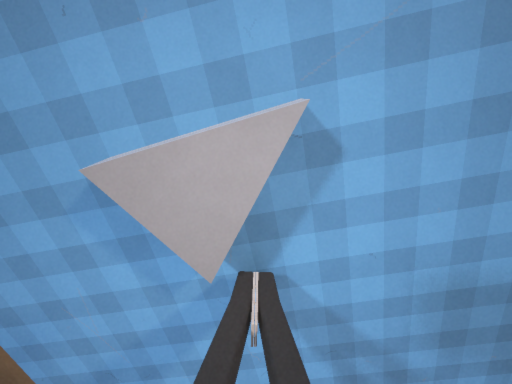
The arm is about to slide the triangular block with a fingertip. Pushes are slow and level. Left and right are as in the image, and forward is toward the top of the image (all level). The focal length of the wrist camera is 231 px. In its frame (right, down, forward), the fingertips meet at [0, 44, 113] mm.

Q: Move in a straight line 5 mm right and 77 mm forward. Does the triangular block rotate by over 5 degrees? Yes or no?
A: Yes
